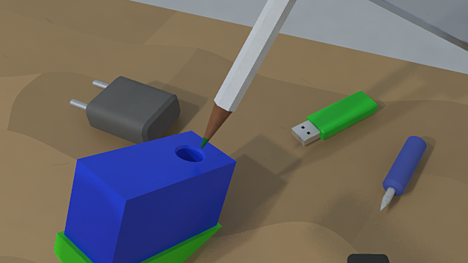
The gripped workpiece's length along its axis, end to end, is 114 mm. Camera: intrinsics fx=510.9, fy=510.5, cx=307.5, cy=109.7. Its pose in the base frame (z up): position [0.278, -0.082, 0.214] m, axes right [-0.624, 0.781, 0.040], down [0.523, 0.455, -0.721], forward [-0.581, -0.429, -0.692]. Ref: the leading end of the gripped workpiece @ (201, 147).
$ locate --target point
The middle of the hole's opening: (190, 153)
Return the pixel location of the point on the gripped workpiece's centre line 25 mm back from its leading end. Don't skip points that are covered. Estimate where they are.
(227, 100)

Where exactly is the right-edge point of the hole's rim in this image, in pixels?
(203, 156)

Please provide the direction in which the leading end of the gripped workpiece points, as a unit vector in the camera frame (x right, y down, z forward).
[-0.50, 0.84, 0.21]

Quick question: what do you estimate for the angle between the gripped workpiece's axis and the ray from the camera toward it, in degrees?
68.5

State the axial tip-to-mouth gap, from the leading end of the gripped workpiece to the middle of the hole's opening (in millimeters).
4.6

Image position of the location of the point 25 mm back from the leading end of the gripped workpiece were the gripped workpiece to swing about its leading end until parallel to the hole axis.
(215, 97)

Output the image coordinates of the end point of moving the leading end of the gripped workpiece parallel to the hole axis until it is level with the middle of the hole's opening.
(198, 156)

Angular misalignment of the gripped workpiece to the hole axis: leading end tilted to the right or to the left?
Left

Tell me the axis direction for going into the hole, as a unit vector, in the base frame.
[0.44, 0.00, -0.90]

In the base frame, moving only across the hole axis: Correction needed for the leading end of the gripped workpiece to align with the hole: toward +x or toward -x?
+x

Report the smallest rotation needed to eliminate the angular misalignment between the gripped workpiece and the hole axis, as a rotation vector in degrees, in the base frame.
[5, 13, 2]

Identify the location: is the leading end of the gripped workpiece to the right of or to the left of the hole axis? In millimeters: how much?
4.0 mm right

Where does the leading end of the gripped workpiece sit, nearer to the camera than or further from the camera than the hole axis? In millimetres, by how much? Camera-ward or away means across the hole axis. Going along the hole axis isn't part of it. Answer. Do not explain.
1.1 mm nearer

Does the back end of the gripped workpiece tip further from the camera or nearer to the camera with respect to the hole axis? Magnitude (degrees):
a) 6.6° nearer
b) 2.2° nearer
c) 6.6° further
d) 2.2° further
c

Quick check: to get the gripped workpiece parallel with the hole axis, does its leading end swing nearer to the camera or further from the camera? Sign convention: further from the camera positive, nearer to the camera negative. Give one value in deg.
+6.6
